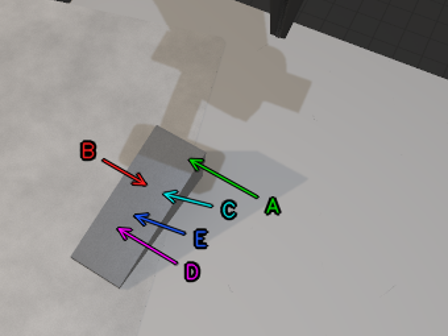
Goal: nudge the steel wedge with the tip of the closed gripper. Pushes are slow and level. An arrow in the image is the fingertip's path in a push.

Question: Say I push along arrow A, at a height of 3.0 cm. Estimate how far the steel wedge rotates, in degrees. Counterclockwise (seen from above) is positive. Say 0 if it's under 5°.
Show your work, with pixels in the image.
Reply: The push goes from (256, 197) to (190, 160).
In the image, it goes mostly left.
The center of mass is at (150, 193). Projected to the push's height, it's at (150, 180).
The push's line passes above the center of mass.
Pushing left, above the center of mass, turns it counterclockwise.
Answer: 10
